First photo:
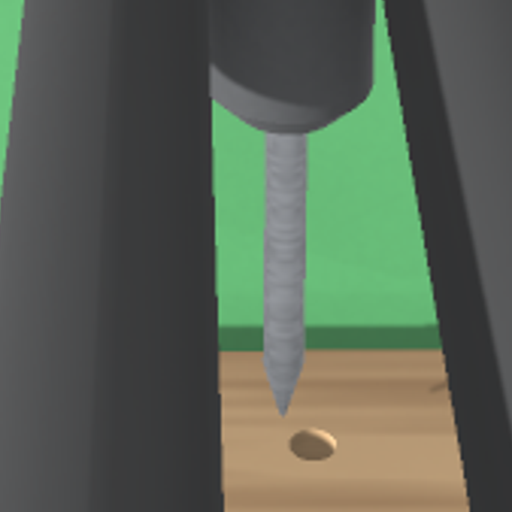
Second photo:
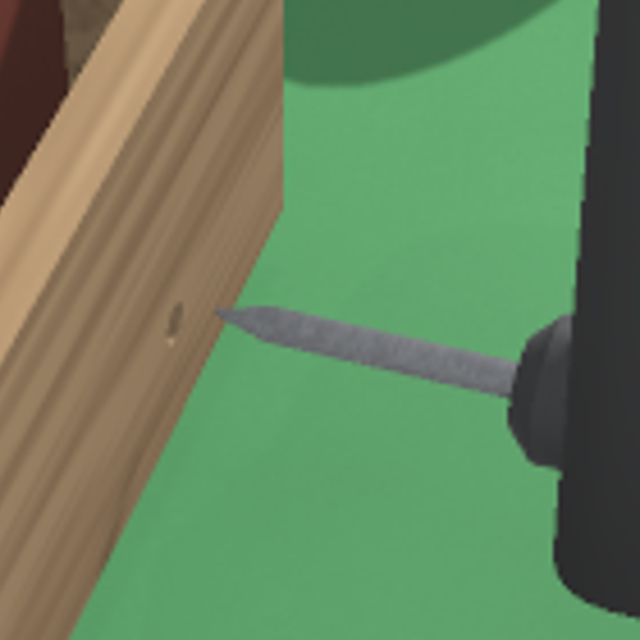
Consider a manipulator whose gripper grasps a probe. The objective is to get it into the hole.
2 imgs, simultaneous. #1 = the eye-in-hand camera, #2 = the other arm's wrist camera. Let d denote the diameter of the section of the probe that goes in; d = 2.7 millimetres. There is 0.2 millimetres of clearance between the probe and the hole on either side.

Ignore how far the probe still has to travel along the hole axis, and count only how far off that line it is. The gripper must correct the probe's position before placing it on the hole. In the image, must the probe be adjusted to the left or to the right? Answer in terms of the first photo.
To the right

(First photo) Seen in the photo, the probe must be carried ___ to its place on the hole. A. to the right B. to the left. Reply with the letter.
A
